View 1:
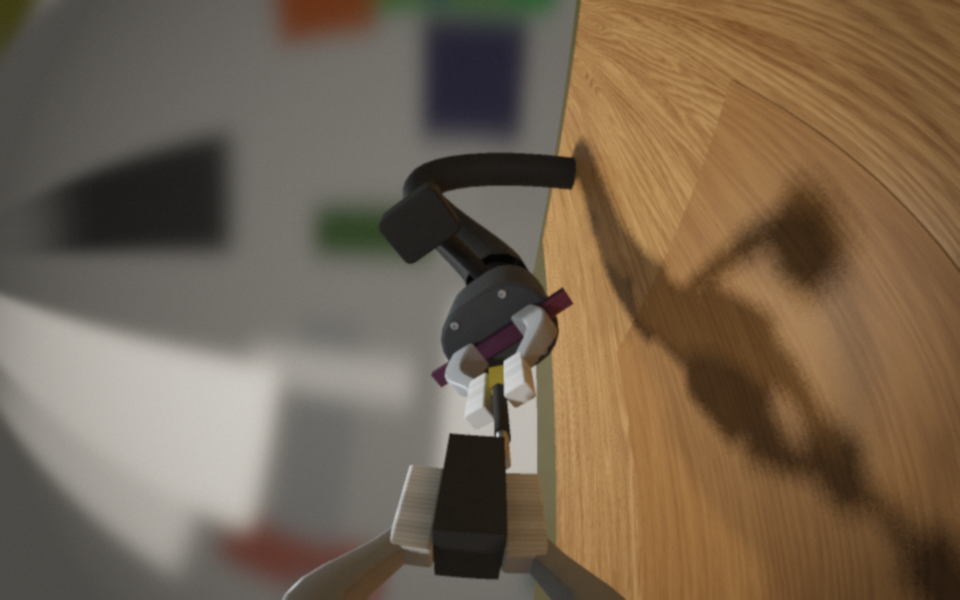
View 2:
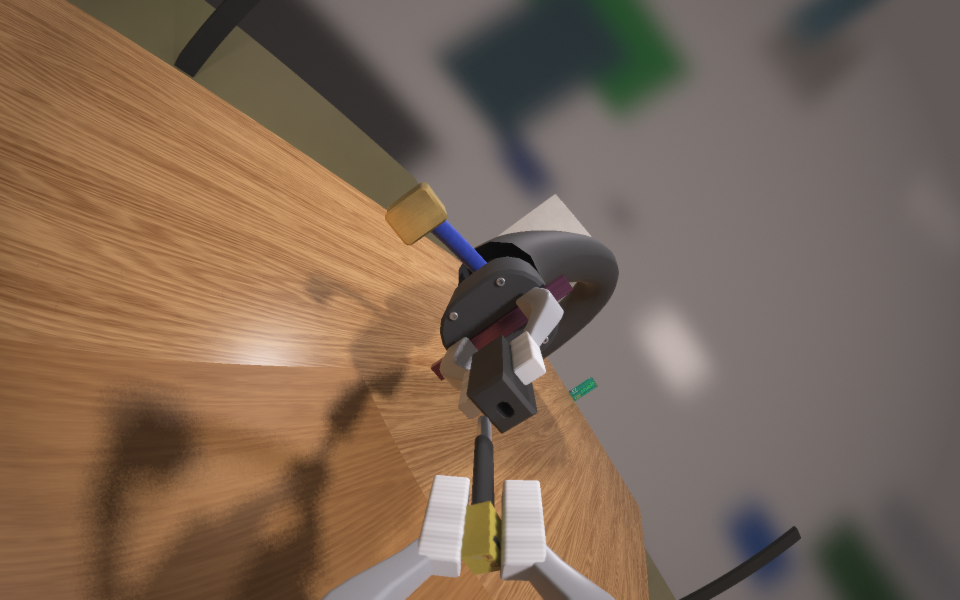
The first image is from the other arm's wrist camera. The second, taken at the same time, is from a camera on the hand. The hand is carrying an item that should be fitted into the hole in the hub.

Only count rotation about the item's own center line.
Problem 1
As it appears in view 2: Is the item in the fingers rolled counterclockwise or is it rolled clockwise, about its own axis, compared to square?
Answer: Counterclockwise
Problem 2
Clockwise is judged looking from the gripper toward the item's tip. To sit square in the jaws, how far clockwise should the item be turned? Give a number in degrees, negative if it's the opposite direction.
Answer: 23
